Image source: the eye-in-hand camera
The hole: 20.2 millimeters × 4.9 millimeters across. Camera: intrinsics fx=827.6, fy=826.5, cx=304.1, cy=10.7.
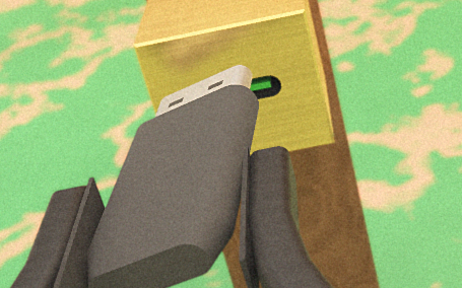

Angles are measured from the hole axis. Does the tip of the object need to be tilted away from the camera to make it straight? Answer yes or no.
yes

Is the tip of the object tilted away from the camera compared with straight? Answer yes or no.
no

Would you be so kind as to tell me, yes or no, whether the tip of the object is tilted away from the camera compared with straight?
No

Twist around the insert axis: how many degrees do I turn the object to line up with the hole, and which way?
17°, clockwise

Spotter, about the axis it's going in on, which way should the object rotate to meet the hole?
Clockwise

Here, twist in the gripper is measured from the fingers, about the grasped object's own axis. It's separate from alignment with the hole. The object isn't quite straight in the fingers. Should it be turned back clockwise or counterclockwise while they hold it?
It should be turned back clockwise, 18 degrees.

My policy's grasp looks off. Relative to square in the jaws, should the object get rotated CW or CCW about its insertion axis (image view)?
CW

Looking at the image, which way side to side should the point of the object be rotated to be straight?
Left

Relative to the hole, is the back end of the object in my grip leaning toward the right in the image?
No

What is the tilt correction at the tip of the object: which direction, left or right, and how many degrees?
Left, 6°

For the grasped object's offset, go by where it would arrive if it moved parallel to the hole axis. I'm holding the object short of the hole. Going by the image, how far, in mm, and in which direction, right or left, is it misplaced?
5.2 mm, left

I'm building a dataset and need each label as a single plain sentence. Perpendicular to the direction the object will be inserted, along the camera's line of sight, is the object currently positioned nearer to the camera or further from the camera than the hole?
It is positioned nearer to the camera.

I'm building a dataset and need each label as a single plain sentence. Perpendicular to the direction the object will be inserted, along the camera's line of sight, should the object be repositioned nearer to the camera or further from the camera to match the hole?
It should be repositioned further from the camera.

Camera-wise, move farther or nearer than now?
Farther
